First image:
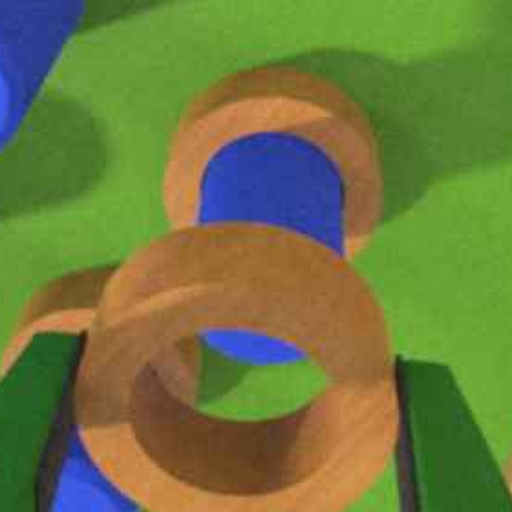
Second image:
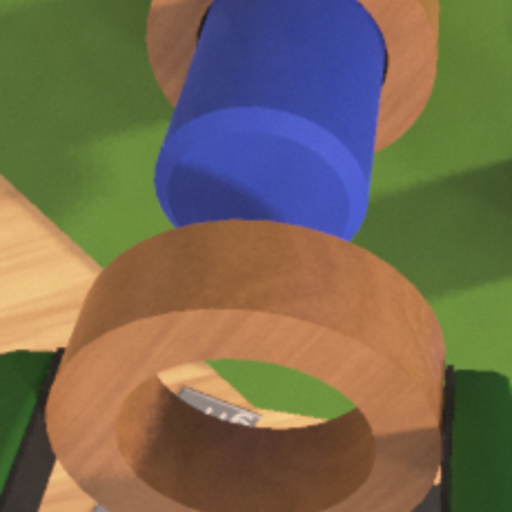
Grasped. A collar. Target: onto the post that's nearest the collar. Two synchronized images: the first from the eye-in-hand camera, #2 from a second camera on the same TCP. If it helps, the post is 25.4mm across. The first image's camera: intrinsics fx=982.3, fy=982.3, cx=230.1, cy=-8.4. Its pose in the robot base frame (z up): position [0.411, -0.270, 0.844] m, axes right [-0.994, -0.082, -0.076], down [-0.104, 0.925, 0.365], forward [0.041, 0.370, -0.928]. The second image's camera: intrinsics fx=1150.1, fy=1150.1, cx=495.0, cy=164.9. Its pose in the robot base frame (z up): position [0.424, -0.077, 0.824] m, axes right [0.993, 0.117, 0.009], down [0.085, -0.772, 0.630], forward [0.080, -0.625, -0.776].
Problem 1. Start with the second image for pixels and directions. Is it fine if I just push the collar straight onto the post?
Not yet. Move the collar 4.2 mm to the left and 6.6 mm toward the viewer. Then guide it straight on.
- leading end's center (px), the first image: (240, 345)
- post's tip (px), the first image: (264, 307)
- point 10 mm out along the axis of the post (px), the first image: (261, 353)
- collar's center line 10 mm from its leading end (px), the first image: (235, 400)
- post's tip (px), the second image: (259, 203)
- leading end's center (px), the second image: (265, 352)
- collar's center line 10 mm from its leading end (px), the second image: (251, 424)
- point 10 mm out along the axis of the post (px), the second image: (245, 261)
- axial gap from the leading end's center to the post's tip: 16.8 mm
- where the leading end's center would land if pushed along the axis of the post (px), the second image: (285, 248)
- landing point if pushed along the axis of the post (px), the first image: (248, 267)
